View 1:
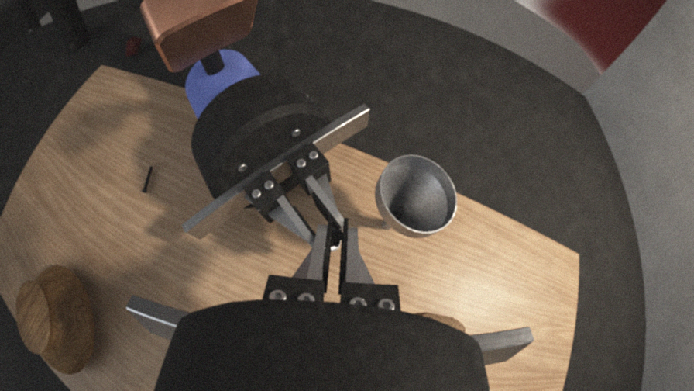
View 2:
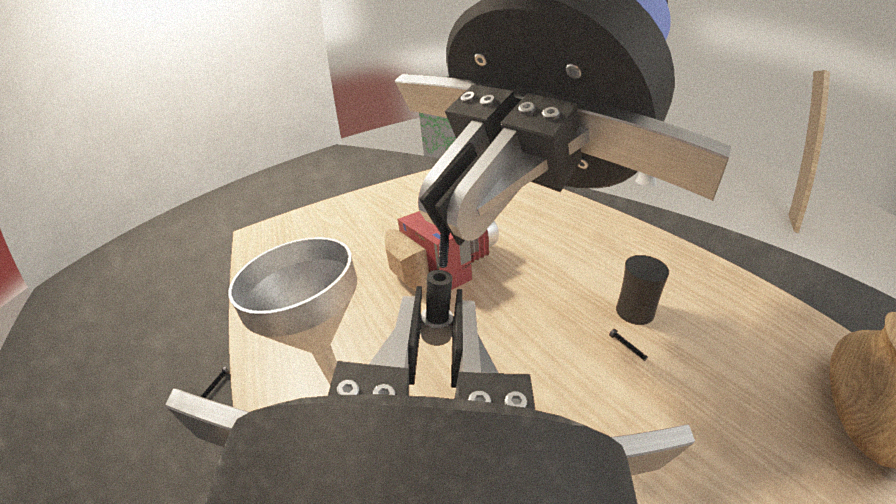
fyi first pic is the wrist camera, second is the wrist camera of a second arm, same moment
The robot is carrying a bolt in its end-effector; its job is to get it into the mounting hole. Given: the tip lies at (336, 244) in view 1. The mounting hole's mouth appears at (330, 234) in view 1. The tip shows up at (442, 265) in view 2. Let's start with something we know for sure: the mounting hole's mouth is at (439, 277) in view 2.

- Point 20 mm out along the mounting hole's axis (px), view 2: (443, 215)

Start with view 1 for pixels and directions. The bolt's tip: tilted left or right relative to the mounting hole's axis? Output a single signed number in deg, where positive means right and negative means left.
0
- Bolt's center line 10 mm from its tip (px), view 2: (444, 237)

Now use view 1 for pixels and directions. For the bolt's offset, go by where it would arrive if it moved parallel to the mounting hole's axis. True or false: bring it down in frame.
False

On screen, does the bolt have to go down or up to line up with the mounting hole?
Up

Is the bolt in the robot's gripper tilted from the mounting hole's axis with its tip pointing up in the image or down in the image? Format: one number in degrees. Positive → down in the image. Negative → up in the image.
0
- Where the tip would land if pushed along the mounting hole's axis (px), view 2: (442, 267)
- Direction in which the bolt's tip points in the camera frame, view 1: [-0.05, 0.33, 0.94]
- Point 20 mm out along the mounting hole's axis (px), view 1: (330, 225)
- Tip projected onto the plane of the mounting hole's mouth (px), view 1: (336, 244)
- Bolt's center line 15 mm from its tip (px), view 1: (336, 238)
